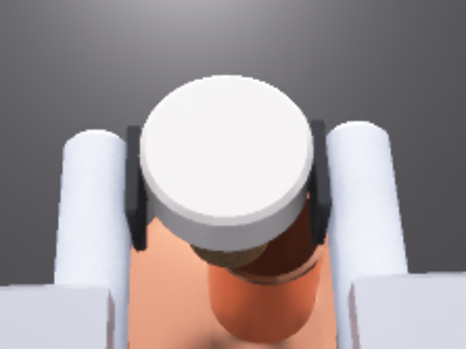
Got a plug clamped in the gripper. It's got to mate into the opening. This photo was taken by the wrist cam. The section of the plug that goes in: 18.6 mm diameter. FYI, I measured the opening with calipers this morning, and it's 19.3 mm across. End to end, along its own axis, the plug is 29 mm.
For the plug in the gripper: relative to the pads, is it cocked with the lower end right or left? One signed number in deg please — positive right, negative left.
0
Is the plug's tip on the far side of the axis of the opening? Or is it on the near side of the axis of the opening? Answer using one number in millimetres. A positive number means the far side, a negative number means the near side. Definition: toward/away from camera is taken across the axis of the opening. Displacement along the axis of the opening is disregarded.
-1
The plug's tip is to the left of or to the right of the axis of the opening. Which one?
Left
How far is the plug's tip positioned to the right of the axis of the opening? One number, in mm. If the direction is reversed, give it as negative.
-7
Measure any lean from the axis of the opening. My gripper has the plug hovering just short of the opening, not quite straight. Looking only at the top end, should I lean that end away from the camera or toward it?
Away from the camera.
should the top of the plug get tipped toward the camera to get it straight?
no
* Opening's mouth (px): (267, 227)
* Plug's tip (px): (228, 228)
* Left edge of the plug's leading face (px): (186, 226)
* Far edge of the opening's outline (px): (268, 181)
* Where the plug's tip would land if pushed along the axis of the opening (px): (228, 232)
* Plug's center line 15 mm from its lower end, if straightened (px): (228, 185)
